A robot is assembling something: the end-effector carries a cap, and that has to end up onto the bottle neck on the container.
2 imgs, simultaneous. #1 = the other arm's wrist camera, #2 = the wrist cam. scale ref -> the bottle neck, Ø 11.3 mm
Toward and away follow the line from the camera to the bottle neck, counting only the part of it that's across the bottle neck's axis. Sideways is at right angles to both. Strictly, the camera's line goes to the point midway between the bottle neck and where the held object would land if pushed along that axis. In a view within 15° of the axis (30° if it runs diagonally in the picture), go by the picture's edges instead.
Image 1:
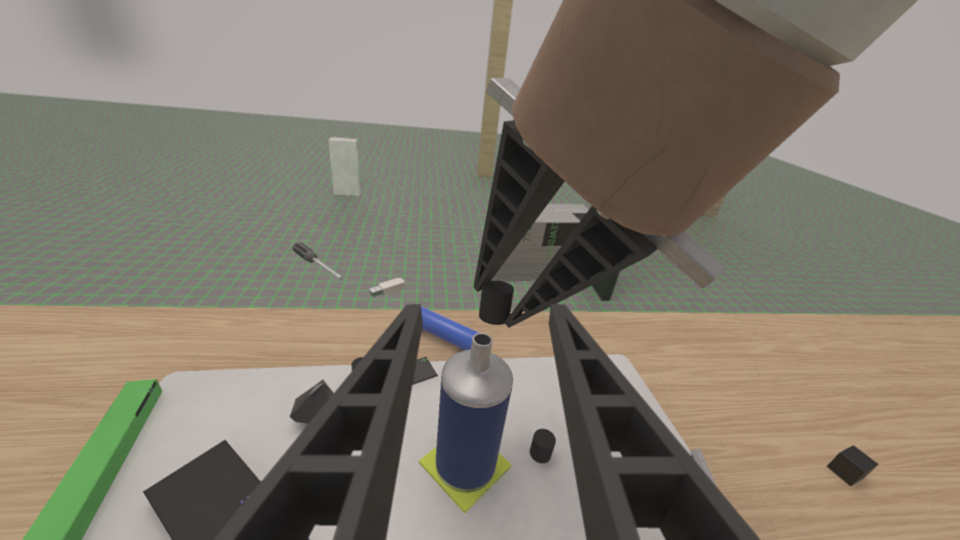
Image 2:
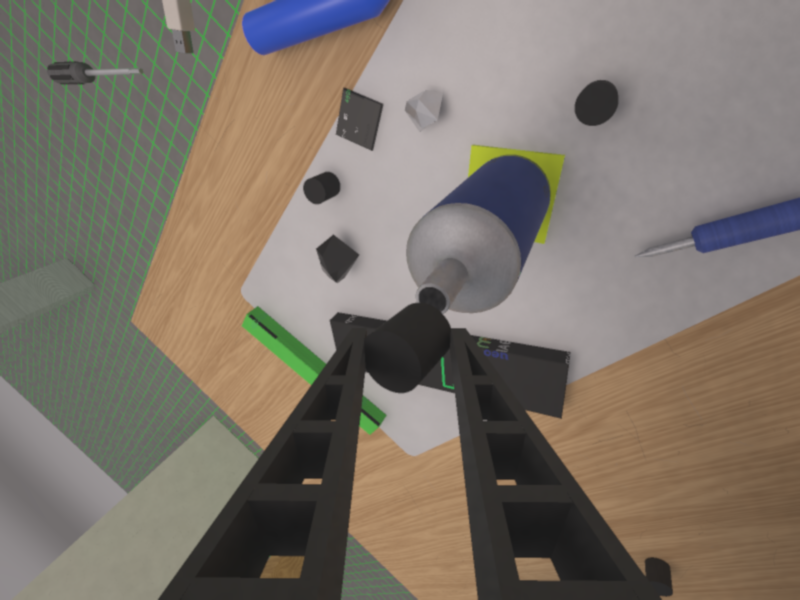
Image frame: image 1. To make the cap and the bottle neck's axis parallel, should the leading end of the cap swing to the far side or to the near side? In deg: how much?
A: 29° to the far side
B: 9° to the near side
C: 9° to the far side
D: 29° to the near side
C

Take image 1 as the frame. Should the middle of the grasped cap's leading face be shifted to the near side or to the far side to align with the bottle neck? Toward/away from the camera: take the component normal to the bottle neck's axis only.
Far side

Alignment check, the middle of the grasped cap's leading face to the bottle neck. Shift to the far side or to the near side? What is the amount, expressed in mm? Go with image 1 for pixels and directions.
Far side, 1.4 mm

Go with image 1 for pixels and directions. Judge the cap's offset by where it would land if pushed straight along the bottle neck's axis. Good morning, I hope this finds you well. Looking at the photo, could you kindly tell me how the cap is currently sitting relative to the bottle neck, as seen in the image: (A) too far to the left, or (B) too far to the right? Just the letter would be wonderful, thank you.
B
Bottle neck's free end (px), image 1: (482, 339)
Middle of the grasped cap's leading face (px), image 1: (494, 317)
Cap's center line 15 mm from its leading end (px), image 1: (497, 291)
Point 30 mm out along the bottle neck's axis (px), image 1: (488, 294)
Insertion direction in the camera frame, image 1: [-0.10, 0.86, 0.51]
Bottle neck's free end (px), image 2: (432, 300)
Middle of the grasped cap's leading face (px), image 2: (425, 330)
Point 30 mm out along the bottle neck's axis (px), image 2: (388, 359)
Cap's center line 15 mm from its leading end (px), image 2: (395, 357)
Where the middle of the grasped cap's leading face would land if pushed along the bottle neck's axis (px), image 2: (446, 299)
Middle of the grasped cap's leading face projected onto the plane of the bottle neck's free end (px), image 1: (490, 342)

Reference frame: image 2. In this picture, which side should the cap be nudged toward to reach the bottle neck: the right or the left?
It should be nudged toward the left.
